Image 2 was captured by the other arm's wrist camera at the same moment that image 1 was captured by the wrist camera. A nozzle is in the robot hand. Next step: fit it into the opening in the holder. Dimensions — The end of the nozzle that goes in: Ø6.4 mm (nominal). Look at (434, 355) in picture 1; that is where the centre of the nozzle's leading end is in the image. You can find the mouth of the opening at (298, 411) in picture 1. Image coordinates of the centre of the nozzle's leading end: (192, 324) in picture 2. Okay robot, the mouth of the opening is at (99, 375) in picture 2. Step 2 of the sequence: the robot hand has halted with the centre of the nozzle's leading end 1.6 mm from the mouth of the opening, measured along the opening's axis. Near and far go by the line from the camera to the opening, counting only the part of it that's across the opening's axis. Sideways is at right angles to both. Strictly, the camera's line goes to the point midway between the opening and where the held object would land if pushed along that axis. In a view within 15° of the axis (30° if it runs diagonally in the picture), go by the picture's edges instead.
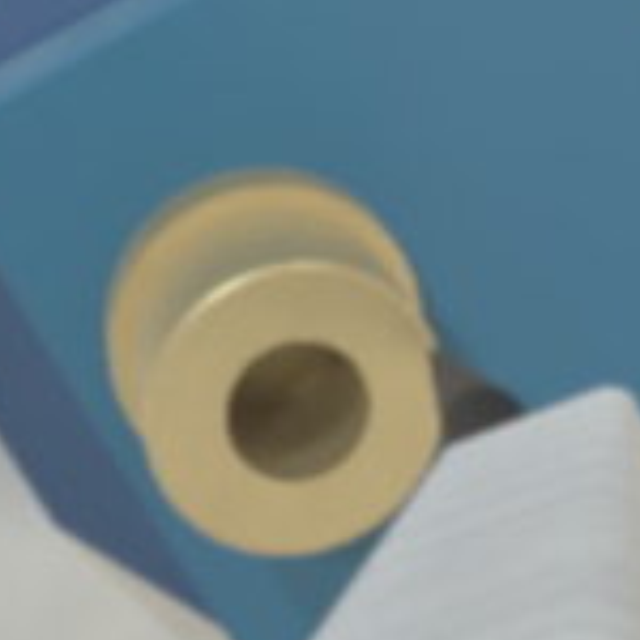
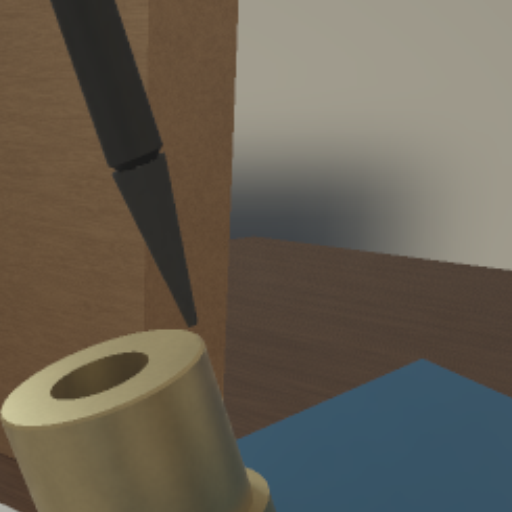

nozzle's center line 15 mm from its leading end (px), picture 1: (470, 407)
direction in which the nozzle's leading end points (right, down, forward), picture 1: [-0.24, -0.06, 0.97]
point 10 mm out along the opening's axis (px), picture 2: (70, 298)
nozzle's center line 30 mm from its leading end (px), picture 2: (106, 71)
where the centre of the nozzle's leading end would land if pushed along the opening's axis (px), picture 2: (196, 337)
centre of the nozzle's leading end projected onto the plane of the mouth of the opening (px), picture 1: (430, 350)

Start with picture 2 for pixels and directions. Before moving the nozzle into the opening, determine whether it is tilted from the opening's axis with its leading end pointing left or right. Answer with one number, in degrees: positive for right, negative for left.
+1

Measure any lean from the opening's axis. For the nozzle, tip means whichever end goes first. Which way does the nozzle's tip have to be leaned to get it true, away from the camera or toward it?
Away

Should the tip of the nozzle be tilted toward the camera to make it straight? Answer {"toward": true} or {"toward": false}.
{"toward": false}

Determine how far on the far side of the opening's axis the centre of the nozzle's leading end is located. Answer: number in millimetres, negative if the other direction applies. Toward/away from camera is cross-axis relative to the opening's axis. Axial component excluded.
+0.9

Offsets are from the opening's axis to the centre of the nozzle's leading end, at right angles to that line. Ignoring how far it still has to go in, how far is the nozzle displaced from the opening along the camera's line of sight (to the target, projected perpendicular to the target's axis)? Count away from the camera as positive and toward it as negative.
+0.9 mm
